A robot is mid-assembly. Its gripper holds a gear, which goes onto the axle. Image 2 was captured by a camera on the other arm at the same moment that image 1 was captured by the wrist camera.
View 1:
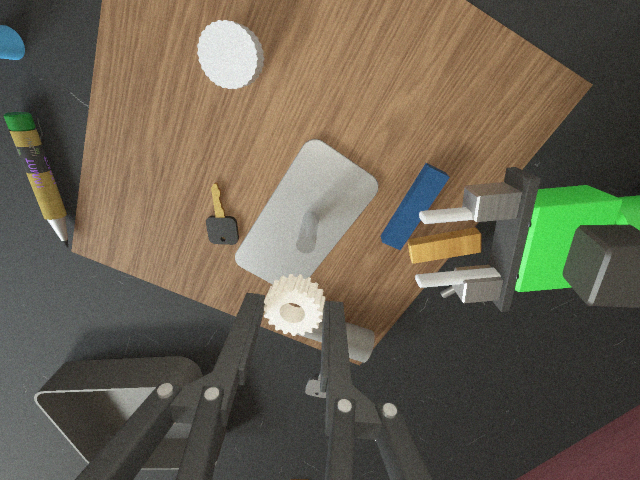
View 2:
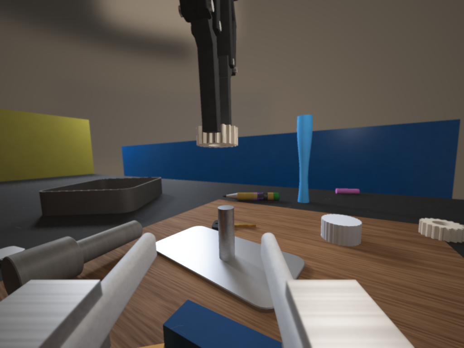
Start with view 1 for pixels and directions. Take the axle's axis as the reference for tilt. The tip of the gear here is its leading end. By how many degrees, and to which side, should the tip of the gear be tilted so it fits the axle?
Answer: 4.2° to the left
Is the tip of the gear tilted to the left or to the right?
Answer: The tip is tilted to the right.
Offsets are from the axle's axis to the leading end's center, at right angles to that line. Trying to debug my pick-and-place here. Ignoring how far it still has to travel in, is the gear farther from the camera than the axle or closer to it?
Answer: Farther
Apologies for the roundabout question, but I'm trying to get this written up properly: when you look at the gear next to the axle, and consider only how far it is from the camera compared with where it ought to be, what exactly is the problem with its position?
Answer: It's too far from the camera
